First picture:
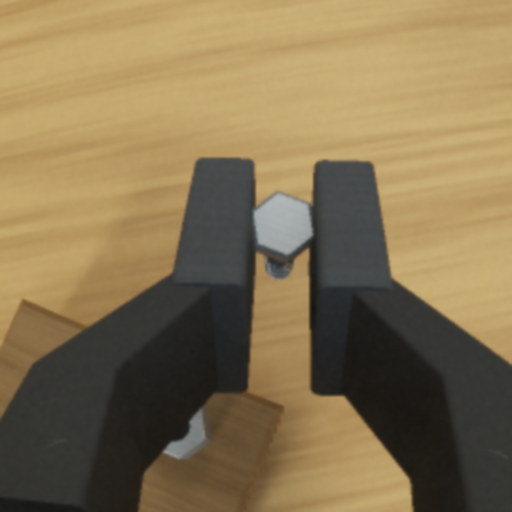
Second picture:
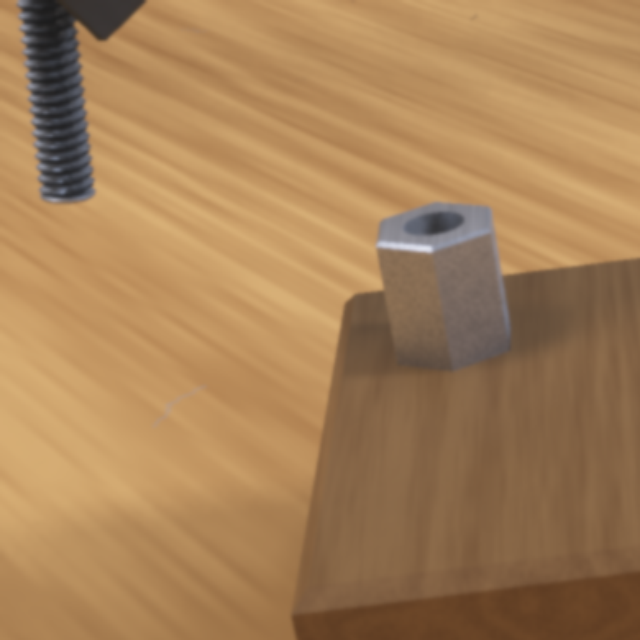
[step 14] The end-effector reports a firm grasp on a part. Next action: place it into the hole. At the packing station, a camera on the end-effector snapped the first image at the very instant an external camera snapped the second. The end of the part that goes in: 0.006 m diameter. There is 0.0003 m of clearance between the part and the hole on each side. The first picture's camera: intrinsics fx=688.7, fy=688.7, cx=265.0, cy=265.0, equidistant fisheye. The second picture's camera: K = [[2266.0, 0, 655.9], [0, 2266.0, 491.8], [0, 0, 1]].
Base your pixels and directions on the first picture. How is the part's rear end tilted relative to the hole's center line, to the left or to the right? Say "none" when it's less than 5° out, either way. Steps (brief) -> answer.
Tip at x=278, y=265
30 mm back along its center line: x=281, y=238
If it were straight, that would be at x=278, y=216
The difference has a component of 2.5 px to the right
At about 6.04 px/mm, that's 2.5 / 6.04 = 0.4 mm
Its rear end leans asin(0.4 / 30) = 1° that way, so its tip points to the left
Answer: none
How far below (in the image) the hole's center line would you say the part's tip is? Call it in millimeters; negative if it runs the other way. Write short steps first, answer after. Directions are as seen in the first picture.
Tip at x=278, y=265, hole at x=174, y=426
Gap along the axis ≈ 5.1 mm
Pushed straight in, it lands at x=278, y=272
Its miss has a component of 154.8 px toward the top of the picture
Scale that way ≈ 4.7 px/mm
Offset = 154.8 / 4.7 = 32.9 mm
Answer: -32.9
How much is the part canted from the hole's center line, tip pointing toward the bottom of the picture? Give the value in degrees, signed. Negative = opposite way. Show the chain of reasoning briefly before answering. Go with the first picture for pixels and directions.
Tip at x=278, y=265
30 mm back along its center line: x=281, y=238
If it were straight, that would be at x=278, y=216
The difference has a component of 21.8 px toward the bottom of the picture
At about 5.71 px/mm, that's 21.8 / 5.71 = 3.8 mm
Its rear end leans asin(3.8 / 30) = 7° that way, so its tip points toward the top of the picture
Answer: -7
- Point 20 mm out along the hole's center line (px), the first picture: x=158, y=420
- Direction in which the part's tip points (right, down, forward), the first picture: [0.00, 0.15, 0.99]
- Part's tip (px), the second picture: x=68, y=196
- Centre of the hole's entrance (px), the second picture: x=433, y=223
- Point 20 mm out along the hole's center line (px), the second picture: x=401, y=37
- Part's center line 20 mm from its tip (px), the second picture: x=46, y=8
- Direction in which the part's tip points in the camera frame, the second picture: [0.00, 0.91, 0.42]
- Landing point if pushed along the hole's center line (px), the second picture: x=79, y=241
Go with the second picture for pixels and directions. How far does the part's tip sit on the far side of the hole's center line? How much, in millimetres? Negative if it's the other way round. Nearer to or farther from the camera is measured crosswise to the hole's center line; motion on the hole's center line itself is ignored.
14.7
